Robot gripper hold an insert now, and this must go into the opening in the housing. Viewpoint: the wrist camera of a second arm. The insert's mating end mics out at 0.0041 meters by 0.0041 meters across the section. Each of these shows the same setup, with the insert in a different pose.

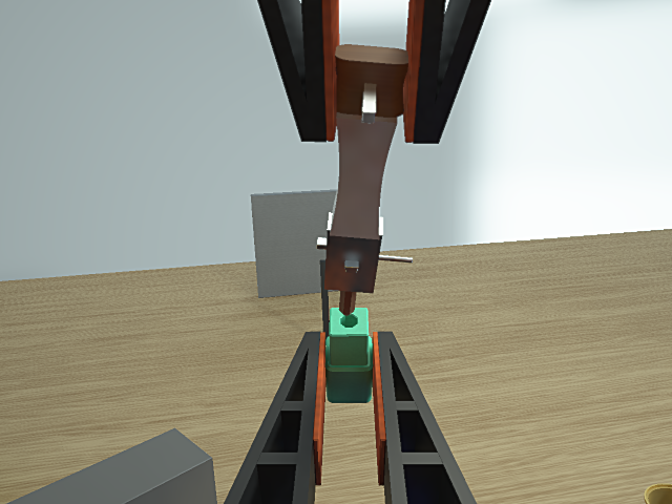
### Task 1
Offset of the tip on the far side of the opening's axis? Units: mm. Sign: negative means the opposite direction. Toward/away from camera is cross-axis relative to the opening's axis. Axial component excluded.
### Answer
-4
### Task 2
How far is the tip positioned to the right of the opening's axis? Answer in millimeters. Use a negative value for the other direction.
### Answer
-1
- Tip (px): [346, 312]

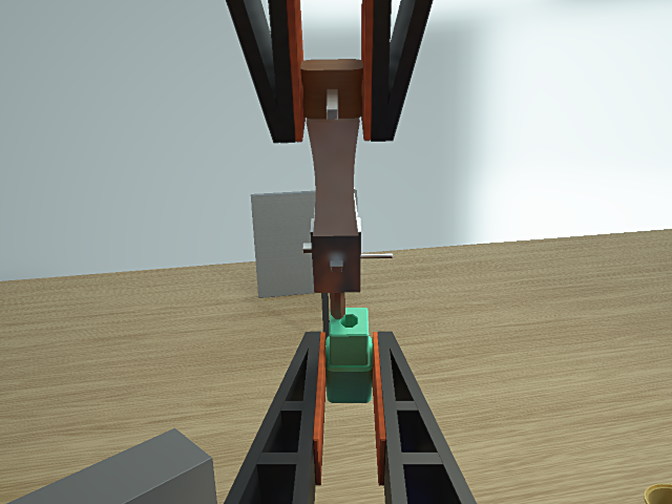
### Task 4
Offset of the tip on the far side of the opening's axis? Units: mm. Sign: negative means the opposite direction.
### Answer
1
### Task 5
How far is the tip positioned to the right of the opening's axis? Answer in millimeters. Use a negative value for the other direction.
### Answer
-3
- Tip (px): [338, 316]

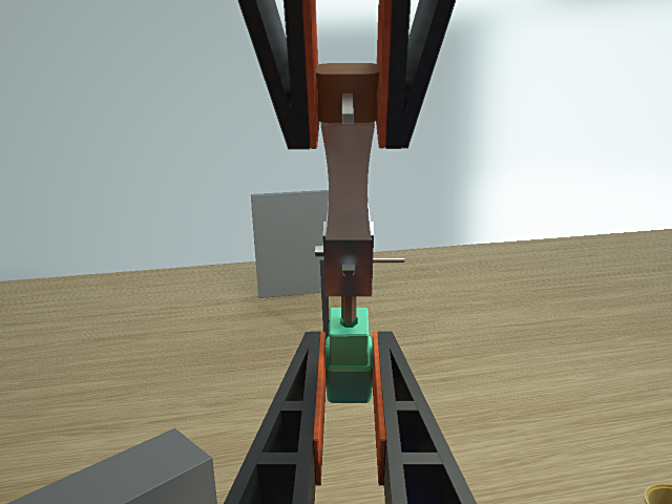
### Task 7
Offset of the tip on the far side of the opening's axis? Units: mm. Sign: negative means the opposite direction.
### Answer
0
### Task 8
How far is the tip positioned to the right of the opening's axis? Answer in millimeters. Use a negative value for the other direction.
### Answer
0
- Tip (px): [348, 320]

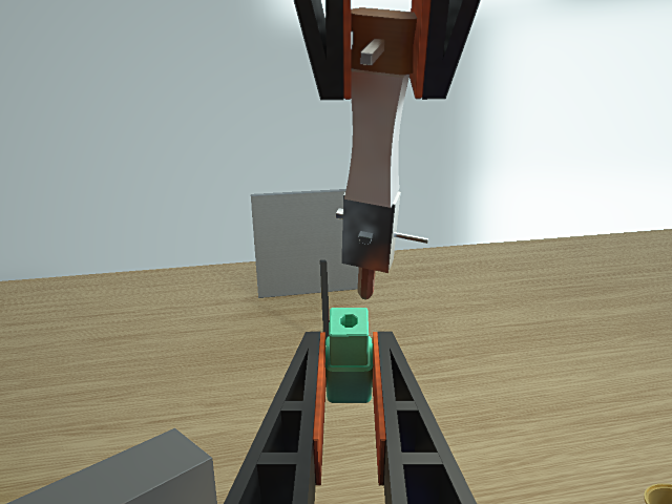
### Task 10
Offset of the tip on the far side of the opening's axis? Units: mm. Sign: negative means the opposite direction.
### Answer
0
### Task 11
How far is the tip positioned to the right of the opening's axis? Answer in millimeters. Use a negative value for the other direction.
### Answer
4
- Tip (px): [365, 296]
